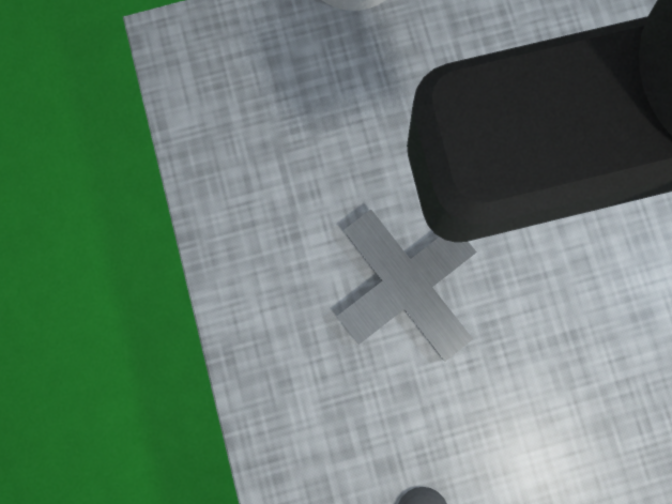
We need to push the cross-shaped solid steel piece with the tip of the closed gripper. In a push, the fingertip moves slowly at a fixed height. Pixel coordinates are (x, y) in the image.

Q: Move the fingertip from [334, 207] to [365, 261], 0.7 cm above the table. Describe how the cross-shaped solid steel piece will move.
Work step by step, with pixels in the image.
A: In the image, it goes mostly down.
The center of mass is at [407, 284].
The push's line passes left of the center of mass.
Pushing down, left of the center of mass, turns it counterclockwise.
Answer: It slides, and turns counterclockwise by about 10° (seen from above).
